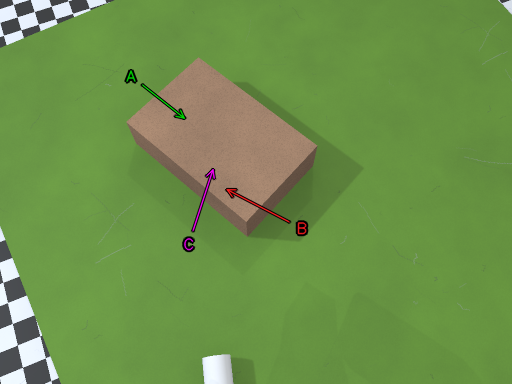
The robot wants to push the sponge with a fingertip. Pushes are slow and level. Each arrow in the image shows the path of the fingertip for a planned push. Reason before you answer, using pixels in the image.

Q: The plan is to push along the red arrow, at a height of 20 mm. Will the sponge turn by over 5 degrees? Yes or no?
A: Center of mass: (222, 144)
Path: (289, 221) to (227, 189)
Looking along the push, its line passes 28 mm left of the center of mass.
Pushing on the left turns it clockwise.
Answer: Yes
